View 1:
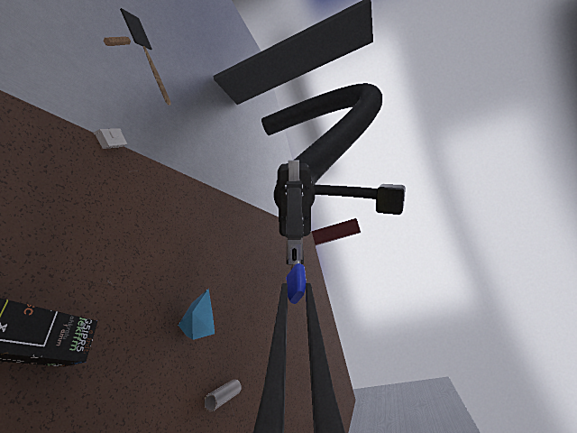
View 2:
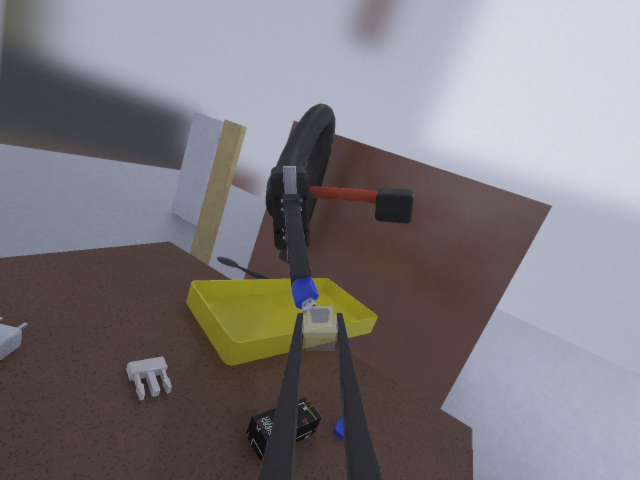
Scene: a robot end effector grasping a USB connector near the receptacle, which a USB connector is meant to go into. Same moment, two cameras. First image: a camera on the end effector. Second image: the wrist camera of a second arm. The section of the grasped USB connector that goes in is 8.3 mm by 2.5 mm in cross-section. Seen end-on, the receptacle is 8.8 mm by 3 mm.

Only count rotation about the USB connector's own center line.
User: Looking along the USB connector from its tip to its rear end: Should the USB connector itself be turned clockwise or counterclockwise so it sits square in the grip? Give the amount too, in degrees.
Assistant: Clockwise, 32.0 degrees

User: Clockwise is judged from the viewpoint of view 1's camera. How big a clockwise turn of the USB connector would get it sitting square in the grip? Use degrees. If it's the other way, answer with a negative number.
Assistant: -32.0
